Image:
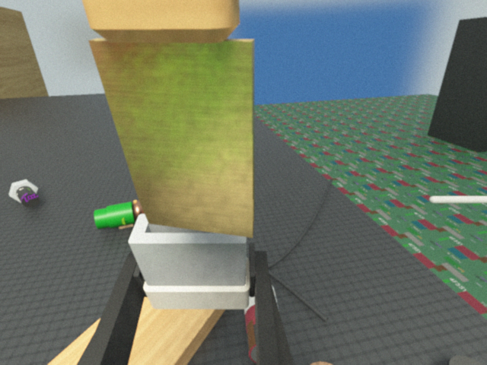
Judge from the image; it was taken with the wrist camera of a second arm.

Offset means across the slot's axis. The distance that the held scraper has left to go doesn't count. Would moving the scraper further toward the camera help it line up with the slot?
No
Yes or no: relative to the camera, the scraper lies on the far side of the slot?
No
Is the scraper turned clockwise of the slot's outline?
Yes.
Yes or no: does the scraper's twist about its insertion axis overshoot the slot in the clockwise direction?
Yes
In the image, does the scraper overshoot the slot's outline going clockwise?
Yes.
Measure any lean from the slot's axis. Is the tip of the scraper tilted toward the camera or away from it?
toward
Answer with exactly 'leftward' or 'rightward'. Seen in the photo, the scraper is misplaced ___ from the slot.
rightward
